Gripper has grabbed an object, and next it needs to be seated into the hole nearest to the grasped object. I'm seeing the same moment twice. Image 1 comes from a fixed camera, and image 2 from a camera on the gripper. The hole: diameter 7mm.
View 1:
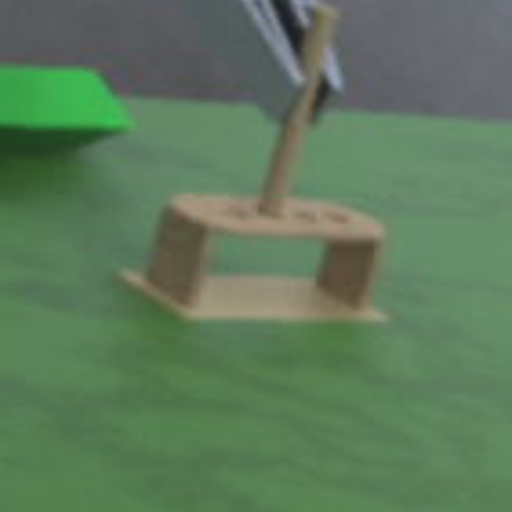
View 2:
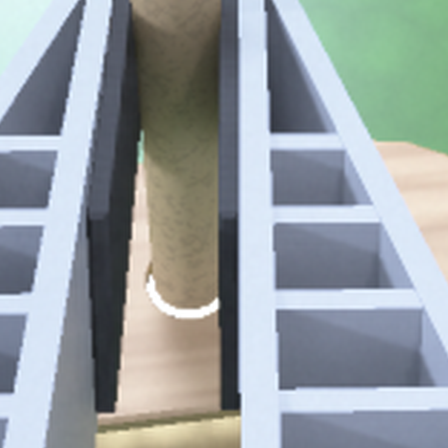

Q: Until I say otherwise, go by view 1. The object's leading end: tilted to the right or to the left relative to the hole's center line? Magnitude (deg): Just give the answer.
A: 0 degrees

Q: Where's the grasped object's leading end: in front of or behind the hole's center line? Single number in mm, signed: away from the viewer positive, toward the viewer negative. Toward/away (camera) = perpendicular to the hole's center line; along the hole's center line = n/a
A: 0

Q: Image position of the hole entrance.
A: (269, 214)

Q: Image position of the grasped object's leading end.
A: (269, 213)

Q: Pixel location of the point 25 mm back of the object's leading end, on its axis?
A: (296, 113)

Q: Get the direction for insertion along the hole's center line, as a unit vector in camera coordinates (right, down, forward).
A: [-0.25, 0.96, 0.15]

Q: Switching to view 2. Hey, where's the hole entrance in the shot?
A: (189, 279)

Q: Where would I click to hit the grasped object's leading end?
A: (189, 279)

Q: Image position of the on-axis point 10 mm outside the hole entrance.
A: (187, 213)

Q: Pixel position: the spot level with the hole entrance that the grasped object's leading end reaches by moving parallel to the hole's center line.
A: (189, 280)

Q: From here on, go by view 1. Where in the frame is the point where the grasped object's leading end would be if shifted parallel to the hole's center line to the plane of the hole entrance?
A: (269, 213)

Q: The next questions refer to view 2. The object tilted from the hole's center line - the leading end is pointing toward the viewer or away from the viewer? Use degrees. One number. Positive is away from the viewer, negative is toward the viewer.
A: 0
